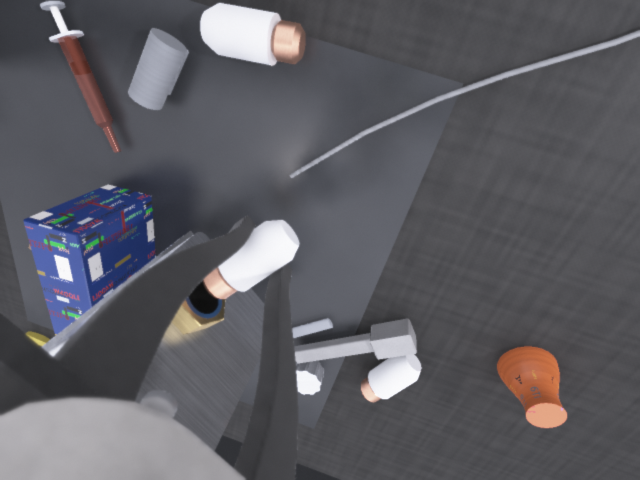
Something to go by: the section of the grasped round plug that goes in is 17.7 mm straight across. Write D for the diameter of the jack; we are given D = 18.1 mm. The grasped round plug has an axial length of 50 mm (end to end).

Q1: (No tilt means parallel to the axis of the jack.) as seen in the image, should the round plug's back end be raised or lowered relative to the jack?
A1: it should be lowered.
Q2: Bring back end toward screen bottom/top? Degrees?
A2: Toward screen bottom, 4°
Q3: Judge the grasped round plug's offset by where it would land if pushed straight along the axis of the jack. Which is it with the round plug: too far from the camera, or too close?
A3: Too far from the camera, 6.4 mm.
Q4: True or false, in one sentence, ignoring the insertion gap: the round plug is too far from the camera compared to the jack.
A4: True, it is too far from the camera.
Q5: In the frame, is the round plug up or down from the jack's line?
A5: It's up from the line in the frame.
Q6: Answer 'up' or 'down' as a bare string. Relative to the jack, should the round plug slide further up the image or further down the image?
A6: down
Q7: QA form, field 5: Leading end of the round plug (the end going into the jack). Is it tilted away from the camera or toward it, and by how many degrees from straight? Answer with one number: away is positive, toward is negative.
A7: -13°
